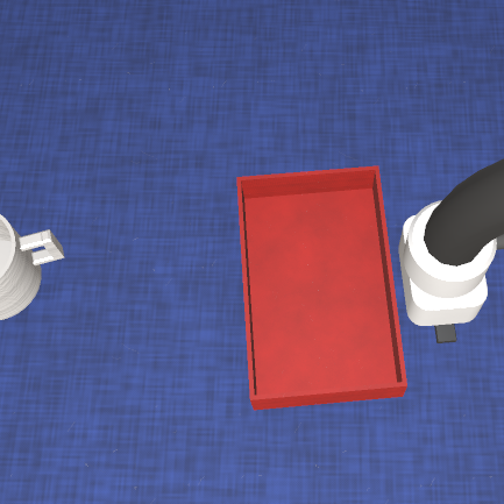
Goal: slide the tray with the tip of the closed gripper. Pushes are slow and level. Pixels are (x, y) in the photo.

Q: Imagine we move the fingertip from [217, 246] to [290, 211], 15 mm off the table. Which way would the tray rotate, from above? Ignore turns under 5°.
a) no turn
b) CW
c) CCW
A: b
